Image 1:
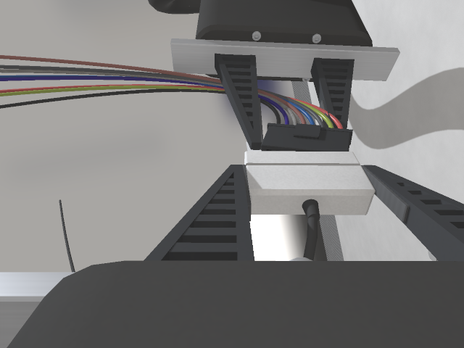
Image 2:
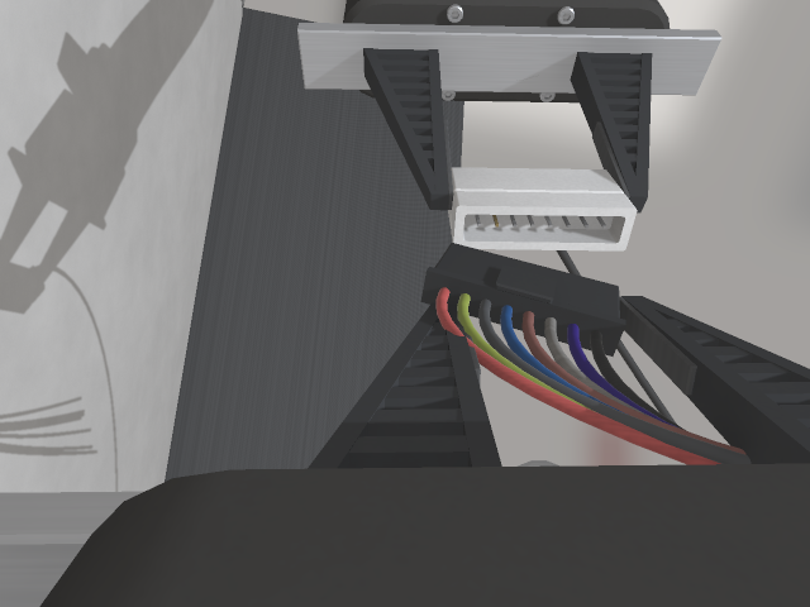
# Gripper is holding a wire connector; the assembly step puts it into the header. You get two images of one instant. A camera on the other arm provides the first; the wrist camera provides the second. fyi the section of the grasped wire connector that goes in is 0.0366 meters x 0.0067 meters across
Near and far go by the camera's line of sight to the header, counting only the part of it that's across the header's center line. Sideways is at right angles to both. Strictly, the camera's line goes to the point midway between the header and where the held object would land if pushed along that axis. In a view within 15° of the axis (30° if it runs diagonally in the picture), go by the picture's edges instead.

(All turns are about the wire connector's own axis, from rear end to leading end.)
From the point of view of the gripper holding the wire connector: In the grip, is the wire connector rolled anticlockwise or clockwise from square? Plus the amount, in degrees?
Clockwise, 9.3 degrees
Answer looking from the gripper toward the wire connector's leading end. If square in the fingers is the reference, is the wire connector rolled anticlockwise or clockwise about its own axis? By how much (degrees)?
Clockwise, 9.3 degrees
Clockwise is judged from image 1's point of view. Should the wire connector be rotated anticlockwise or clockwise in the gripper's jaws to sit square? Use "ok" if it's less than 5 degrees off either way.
Clockwise
